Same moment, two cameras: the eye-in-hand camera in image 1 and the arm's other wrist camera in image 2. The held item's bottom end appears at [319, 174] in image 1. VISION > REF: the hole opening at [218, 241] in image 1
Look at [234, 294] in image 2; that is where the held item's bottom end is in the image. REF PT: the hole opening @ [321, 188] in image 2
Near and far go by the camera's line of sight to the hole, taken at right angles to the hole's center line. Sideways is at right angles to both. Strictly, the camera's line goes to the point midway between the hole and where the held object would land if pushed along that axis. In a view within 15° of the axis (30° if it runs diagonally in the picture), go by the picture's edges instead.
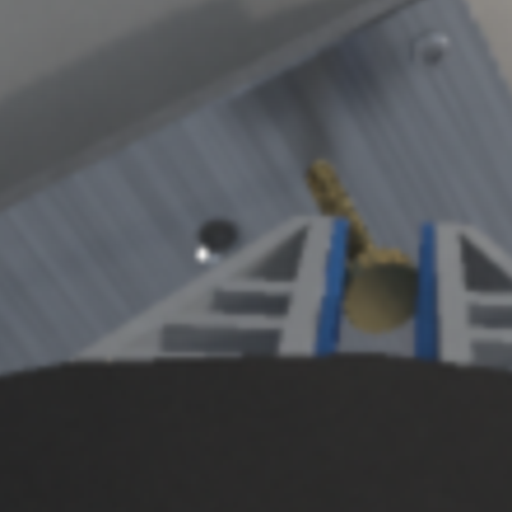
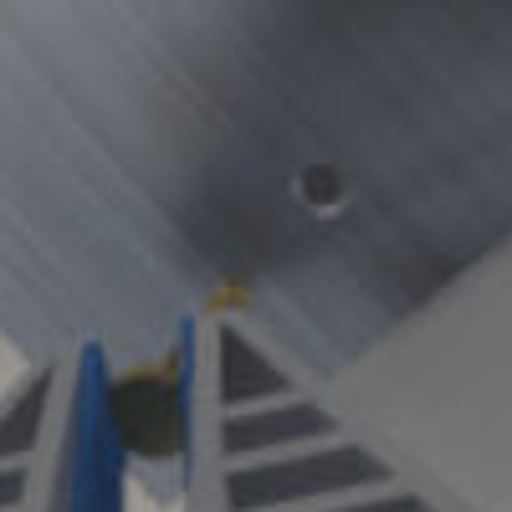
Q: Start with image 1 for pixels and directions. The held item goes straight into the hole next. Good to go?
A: Not yet. Tilt the held item's rear end 7° to the left, pivoting on its tip. Move the held item 10.8 mm to the left and 5.6 mm further from the camera. Then push it straight in.
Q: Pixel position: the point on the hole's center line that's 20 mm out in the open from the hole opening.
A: [237, 367]
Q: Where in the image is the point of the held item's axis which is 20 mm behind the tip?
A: [376, 284]
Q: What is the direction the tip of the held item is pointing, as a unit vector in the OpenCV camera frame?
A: [-0.36, -0.37, 0.86]
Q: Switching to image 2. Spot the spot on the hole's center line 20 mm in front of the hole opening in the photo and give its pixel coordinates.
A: [281, 271]
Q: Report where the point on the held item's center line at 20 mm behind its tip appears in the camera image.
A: [158, 403]
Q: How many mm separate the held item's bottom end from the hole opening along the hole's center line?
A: 1.3 mm
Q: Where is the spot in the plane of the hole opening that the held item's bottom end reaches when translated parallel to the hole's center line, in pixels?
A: [237, 289]
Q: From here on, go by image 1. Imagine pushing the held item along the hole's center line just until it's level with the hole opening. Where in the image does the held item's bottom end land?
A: [317, 168]
